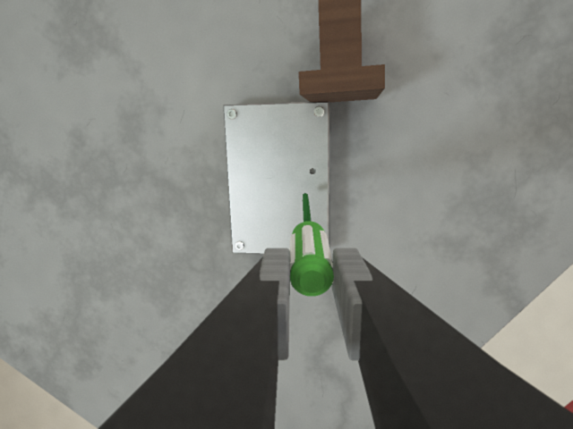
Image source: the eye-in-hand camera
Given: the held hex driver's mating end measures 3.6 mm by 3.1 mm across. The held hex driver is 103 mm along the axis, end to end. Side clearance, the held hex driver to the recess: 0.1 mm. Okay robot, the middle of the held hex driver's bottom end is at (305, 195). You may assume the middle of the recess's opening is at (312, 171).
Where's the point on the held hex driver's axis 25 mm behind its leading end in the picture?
(306, 208)
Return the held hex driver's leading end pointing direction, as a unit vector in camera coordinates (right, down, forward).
[0.01, -0.32, 0.95]
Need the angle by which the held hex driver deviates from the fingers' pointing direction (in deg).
4
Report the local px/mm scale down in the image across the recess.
1.7
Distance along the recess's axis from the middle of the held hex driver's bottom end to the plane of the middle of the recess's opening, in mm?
Can't tell exactly when looking along the axis: roughly 0 to 16 mm. A look from the side would settle it.
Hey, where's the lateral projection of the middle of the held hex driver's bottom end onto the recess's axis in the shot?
(310, 173)
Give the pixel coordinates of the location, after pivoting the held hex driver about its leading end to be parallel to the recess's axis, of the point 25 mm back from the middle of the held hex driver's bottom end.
(299, 204)
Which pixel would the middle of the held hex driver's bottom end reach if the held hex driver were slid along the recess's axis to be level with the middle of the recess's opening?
(307, 192)
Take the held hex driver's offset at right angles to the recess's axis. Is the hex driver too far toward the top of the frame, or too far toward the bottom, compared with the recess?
Too far toward the bottom
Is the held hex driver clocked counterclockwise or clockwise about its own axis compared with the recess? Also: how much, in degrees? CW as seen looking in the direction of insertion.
Hard to tell from this view: probably between 7° clockwise and 32° counterclockwise. I'd look again from closer, or from another side.
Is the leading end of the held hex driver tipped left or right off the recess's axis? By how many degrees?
8° left
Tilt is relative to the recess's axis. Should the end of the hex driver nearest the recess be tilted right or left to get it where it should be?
right
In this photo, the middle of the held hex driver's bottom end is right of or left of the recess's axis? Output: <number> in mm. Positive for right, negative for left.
-2.7
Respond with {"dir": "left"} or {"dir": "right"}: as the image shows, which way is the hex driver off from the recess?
{"dir": "left"}
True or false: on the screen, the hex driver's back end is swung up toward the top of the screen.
False
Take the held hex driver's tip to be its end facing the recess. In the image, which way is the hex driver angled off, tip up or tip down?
Tip up
